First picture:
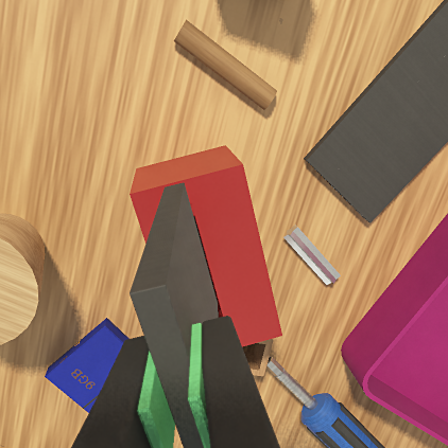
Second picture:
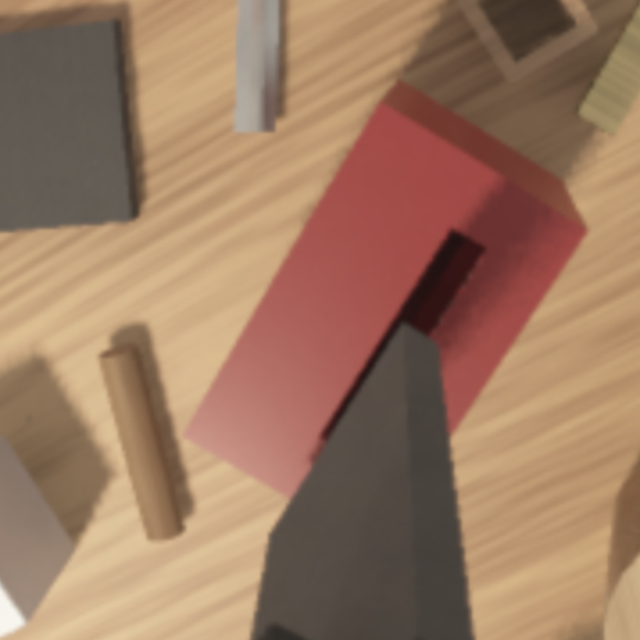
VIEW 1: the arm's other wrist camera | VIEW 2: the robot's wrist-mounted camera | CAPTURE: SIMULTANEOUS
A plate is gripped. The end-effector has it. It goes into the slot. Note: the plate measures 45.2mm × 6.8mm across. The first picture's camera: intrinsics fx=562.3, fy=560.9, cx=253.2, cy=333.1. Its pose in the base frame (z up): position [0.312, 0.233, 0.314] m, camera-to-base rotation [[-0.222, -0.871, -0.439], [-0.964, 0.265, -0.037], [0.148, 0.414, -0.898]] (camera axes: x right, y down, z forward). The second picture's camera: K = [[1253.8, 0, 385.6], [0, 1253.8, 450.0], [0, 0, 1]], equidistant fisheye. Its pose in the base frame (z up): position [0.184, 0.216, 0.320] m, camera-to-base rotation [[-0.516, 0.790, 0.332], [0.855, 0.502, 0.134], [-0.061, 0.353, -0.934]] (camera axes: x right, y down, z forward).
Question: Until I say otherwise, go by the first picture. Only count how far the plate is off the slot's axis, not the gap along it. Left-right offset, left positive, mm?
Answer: 1 mm
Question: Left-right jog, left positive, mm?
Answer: -1 mm
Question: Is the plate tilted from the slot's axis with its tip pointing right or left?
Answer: right
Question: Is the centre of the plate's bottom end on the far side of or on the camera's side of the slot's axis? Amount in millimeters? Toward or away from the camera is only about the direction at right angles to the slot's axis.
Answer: 15 mm to the camera's side
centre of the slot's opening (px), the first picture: (201, 274)
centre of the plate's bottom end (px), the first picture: (192, 247)
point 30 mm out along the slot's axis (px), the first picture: (207, 303)
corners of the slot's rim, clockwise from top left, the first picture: (176, 221), (194, 216), (224, 323), (207, 328)
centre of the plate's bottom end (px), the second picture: (350, 440)
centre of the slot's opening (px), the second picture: (400, 345)
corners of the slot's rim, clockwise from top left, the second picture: (451, 227), (486, 249), (352, 456), (319, 437)
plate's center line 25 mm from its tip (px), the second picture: (346, 503)
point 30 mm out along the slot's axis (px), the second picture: (391, 398)
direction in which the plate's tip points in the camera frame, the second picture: [0.00, -0.39, 0.92]
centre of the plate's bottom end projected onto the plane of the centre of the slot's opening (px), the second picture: (357, 414)
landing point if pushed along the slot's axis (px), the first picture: (190, 237)
